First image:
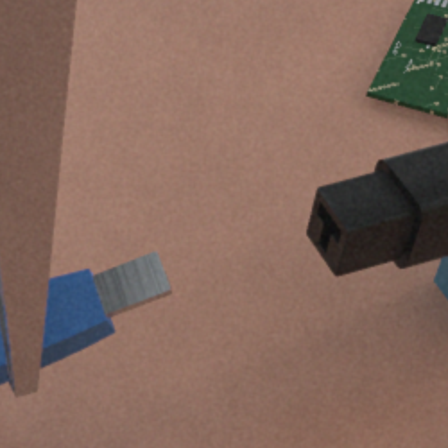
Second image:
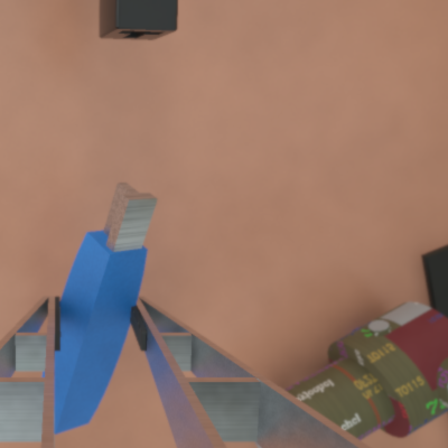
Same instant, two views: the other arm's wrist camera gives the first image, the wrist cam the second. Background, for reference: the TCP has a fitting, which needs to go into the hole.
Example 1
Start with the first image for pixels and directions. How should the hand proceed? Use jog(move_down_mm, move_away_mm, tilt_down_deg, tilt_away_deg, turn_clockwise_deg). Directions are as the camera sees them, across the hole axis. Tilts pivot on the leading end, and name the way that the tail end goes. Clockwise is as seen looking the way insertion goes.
jog(0.1, -0.2, -6, -21, -20)

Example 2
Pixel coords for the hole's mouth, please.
(326, 232)

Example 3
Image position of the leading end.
(166, 276)

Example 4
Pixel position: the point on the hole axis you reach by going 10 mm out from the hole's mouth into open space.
(279, 245)

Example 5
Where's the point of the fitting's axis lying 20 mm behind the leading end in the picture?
(69, 313)

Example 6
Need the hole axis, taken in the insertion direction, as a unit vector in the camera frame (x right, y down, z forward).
[0.95, -0.27, 0.14]

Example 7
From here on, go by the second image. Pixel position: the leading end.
(132, 190)

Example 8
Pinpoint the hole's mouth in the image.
(136, 34)

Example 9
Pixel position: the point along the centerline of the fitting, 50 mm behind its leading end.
(80, 360)

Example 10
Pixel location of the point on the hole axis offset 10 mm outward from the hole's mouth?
(135, 83)

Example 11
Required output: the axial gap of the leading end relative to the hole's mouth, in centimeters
3.3 cm

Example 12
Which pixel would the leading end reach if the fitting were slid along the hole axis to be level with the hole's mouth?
(135, 34)

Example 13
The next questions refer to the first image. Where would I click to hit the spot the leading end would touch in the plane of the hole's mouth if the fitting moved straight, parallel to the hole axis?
(325, 232)

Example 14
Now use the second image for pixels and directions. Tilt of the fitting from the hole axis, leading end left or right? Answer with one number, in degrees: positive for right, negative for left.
14.5

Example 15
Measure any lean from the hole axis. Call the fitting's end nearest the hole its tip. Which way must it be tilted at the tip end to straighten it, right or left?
left
